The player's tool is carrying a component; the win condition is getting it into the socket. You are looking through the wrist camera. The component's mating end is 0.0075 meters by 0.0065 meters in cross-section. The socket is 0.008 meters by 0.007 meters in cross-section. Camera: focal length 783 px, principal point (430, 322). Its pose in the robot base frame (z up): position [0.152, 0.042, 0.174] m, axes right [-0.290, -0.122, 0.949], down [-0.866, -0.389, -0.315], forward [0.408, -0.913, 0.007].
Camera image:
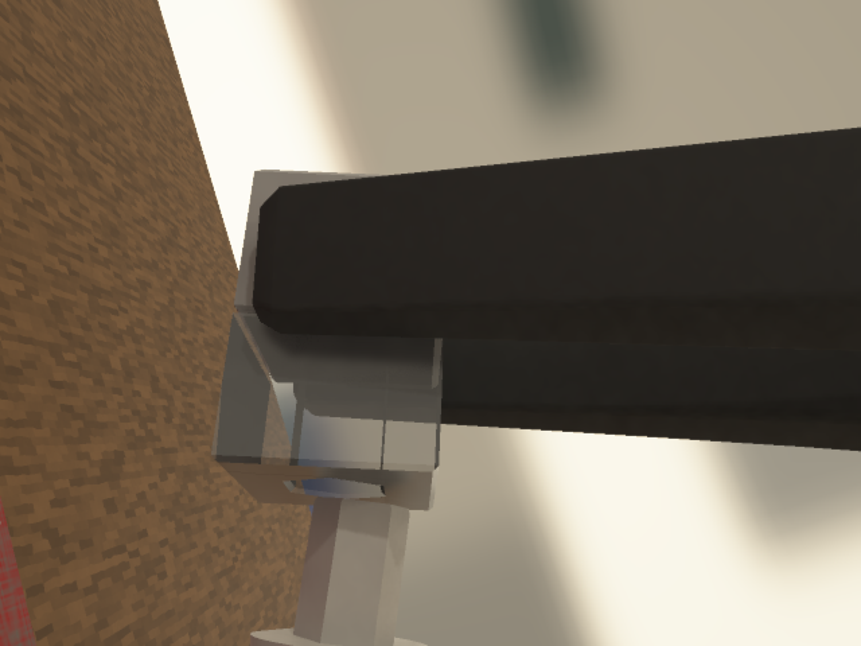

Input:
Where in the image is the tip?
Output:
(363, 502)

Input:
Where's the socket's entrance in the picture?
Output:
(335, 489)

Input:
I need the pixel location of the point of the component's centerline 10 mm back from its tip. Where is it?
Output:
(343, 639)

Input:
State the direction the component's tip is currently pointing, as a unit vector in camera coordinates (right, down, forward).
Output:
[0.12, -0.95, 0.28]

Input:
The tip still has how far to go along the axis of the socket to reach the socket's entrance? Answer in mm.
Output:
0.9 mm

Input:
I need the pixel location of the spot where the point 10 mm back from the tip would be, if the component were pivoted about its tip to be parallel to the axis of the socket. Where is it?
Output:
(352, 641)

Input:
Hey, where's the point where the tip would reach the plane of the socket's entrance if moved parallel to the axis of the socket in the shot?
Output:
(363, 490)

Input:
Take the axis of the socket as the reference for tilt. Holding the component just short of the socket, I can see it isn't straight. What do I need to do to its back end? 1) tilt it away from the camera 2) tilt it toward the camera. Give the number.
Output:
2

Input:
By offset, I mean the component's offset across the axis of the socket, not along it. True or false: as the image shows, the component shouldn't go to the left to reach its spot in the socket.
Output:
False

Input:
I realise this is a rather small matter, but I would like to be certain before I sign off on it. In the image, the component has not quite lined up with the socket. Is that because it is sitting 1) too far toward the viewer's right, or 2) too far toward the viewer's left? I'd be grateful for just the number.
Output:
1

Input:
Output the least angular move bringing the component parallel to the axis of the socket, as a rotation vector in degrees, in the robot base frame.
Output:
[2, 5, -6]

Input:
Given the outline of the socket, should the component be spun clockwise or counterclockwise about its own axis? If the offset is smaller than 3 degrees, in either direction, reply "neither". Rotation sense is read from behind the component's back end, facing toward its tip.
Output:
clockwise

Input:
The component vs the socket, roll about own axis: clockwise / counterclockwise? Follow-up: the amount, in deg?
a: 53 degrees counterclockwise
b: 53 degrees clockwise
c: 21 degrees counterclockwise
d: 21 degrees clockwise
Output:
c
